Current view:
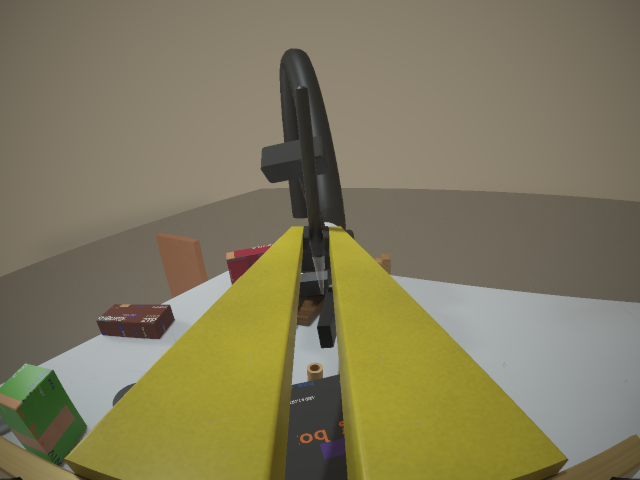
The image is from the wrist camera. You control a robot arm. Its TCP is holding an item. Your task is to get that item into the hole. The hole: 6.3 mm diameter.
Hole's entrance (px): (314, 367)
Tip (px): (322, 293)
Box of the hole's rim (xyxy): [309, 364, 319, 371]
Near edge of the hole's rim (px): (314, 371)
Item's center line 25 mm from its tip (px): (317, 244)
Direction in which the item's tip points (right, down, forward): [0.10, 0.95, 0.31]
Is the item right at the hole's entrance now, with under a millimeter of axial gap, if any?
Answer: No
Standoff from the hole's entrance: 64 mm
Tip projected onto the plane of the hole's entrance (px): (325, 388)
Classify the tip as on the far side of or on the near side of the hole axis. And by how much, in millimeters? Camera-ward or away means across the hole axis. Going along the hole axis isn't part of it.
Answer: 19 mm to the near side
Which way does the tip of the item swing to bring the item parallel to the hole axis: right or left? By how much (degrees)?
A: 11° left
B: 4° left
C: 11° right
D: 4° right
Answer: B
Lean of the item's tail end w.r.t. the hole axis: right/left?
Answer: Left
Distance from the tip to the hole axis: 20 mm
